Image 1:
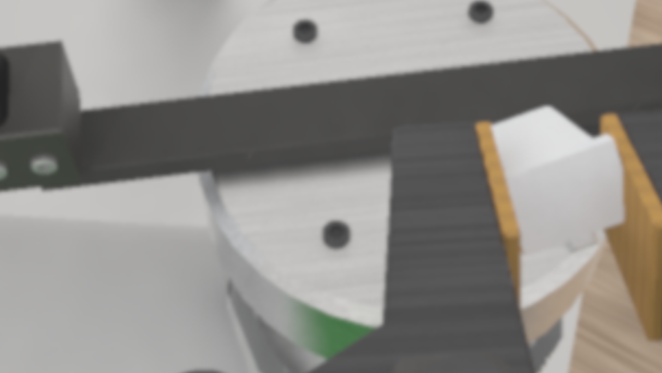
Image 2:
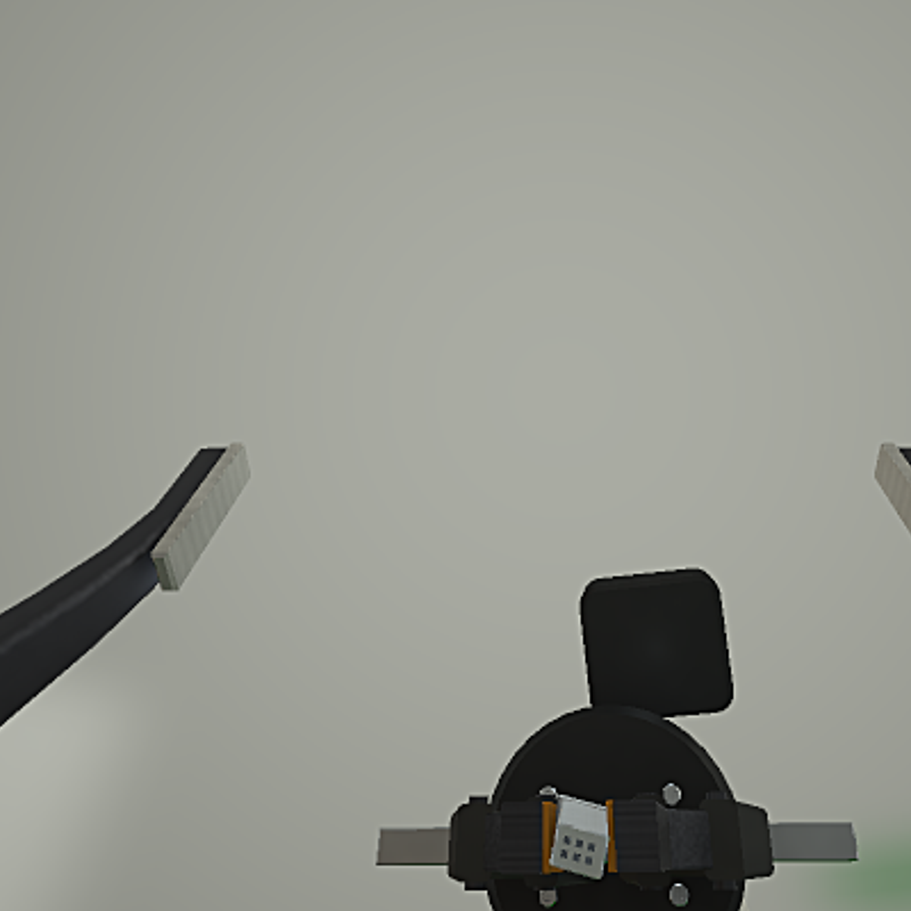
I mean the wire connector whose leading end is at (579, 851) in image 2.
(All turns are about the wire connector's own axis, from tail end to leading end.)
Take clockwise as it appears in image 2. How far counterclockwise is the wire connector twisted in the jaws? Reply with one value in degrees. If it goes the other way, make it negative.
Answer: -16
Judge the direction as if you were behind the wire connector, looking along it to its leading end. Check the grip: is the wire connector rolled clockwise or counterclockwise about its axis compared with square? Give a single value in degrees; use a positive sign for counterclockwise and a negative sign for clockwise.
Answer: 16
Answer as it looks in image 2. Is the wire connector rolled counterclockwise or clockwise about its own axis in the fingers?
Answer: clockwise
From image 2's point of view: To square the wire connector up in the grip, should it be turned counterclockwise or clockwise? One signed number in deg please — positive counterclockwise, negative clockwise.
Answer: 16
